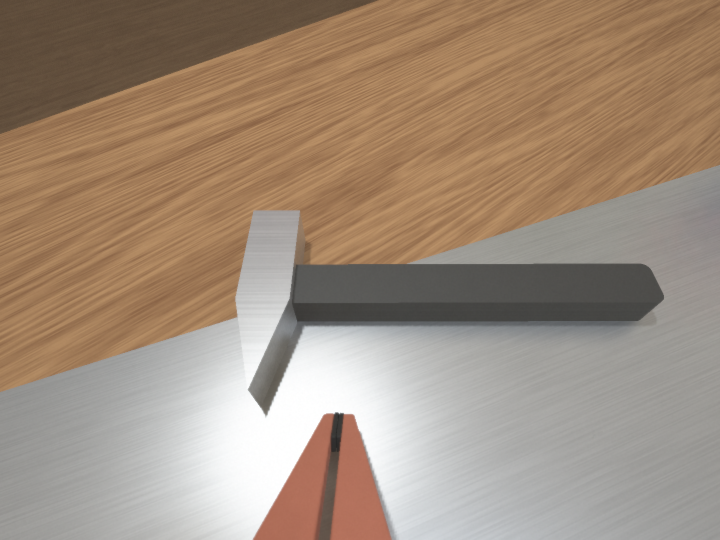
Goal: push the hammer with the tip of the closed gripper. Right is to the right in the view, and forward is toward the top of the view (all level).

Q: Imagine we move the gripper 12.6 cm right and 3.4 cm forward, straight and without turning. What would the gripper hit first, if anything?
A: Nothing
